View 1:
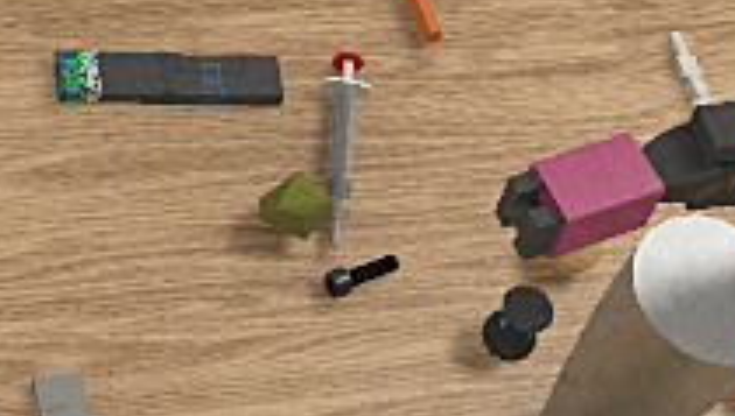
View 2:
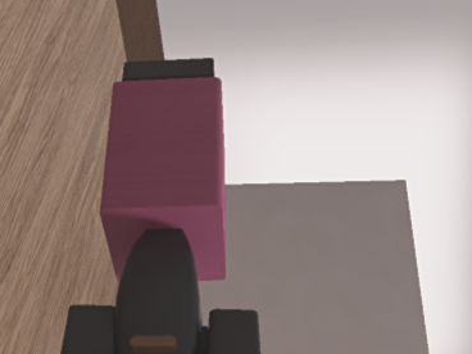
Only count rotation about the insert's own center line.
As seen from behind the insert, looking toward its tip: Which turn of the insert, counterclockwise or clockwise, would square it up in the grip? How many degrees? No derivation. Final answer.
clockwise, 5 degrees

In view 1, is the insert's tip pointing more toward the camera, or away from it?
toward

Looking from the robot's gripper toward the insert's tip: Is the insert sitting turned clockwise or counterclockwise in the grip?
counterclockwise
